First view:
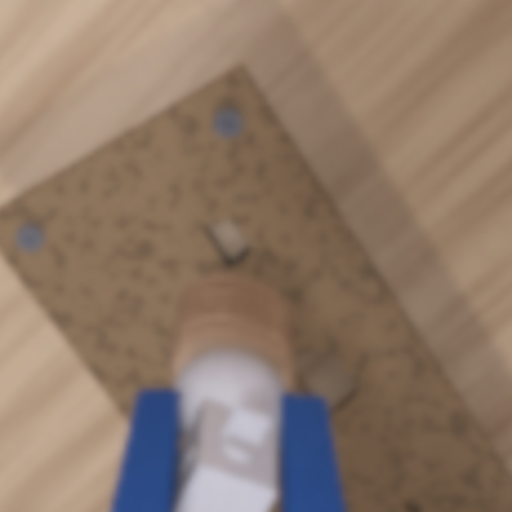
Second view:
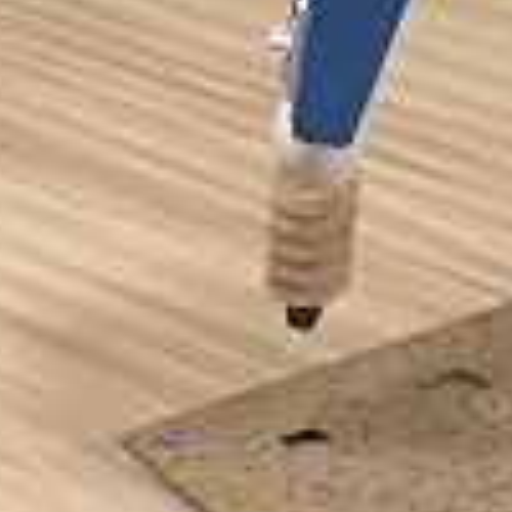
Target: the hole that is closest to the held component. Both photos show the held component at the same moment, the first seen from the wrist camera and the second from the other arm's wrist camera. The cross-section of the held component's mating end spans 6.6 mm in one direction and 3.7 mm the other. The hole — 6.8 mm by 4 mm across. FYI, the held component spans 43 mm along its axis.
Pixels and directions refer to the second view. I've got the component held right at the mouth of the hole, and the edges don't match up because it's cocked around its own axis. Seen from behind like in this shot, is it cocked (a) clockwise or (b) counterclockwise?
b

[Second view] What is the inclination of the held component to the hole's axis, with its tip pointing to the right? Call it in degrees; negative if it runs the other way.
0

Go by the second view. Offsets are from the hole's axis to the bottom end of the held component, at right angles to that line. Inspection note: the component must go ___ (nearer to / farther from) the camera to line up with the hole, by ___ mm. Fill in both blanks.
Nearer to, 1.1 mm

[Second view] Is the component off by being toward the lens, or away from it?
Away from the lens, 1.1 mm.

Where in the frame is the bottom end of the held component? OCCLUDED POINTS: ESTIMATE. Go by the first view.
[236, 294]

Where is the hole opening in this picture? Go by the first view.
[229, 241]

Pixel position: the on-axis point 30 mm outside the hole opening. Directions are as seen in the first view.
[224, 349]

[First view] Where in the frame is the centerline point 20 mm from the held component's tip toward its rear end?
[232, 377]

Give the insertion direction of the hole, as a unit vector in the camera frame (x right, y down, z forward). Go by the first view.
[0.09, -0.39, 0.92]

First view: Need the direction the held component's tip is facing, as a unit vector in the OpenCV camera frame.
[0.10, -0.39, 0.91]

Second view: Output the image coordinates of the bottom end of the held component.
[303, 319]

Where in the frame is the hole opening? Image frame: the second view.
[303, 438]

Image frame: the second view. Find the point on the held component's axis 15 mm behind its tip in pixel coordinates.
[312, 215]

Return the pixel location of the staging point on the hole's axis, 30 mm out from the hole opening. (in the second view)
[319, 240]

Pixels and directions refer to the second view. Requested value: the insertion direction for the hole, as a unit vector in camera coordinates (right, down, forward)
[0.04, 0.77, 0.63]

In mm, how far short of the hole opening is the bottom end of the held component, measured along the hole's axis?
17.9 mm

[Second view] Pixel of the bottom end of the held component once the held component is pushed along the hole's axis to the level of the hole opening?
[295, 434]

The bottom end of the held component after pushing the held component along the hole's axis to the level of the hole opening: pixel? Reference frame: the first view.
[238, 234]

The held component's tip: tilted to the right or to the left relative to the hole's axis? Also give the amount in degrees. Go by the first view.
1 deg right

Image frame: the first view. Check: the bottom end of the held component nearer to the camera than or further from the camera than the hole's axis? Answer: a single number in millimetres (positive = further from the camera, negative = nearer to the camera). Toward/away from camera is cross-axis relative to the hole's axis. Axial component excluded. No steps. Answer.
-1.1
